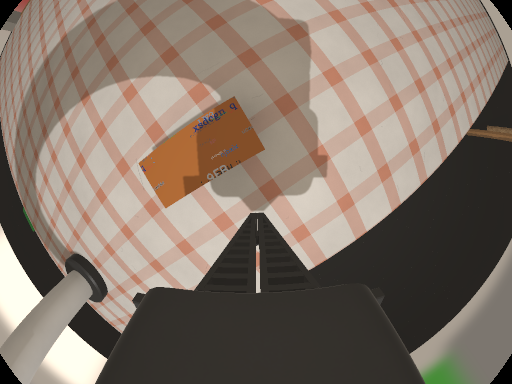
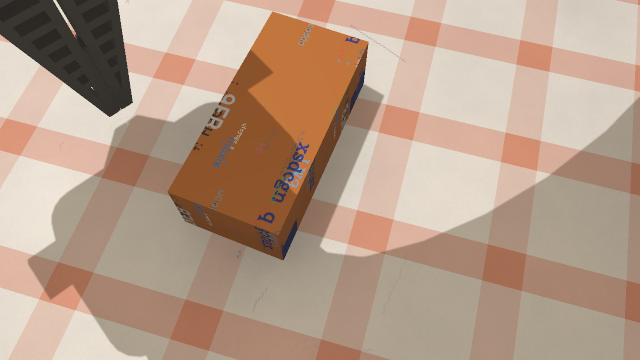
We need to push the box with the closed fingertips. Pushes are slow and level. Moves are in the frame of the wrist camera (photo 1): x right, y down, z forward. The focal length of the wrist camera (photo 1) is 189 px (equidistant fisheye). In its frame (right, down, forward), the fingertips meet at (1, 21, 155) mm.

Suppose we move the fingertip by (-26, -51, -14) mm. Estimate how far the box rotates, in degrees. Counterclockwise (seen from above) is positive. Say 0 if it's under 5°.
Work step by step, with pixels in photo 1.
The push goes from (257, 216) to (222, 152).
In photo 1, it goes mostly up.
The center of mass is at (200, 153).
The push's line passes right of the center of mass.
Pushing up, right of the center of mass, turns it counterclockwise.
Answer: 19

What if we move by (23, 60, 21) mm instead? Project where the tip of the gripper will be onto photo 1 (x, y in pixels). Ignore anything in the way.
(279, 272)

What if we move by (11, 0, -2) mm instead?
(270, 217)

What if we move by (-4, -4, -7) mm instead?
(252, 212)
